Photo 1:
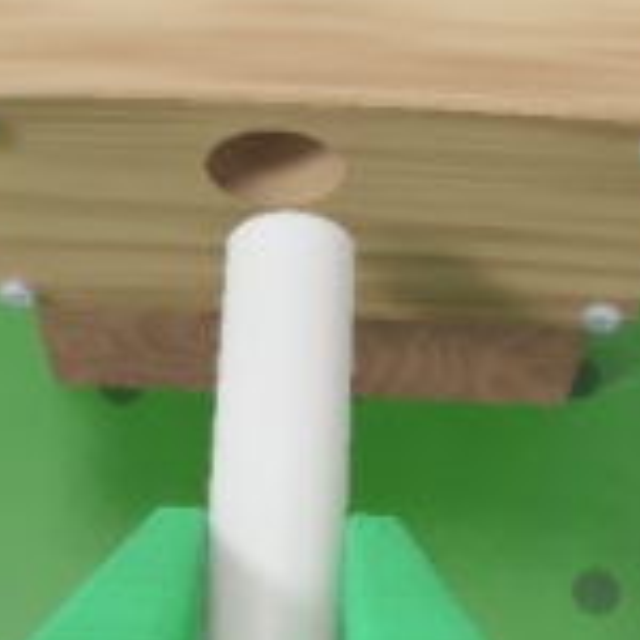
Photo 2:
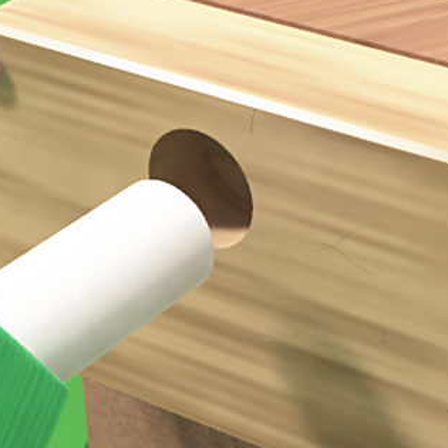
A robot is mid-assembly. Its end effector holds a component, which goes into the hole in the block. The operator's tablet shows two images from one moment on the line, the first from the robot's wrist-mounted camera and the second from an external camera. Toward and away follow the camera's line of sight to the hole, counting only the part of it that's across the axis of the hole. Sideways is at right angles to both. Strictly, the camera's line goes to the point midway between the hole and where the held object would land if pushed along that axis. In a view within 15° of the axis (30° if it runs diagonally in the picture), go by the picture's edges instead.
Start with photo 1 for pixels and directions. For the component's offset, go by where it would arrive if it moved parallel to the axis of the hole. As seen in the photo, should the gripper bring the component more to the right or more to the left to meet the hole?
It should bring it more to the left.

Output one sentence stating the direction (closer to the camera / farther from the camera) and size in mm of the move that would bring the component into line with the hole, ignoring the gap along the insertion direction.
Move it 1.0 mm closer to the camera.
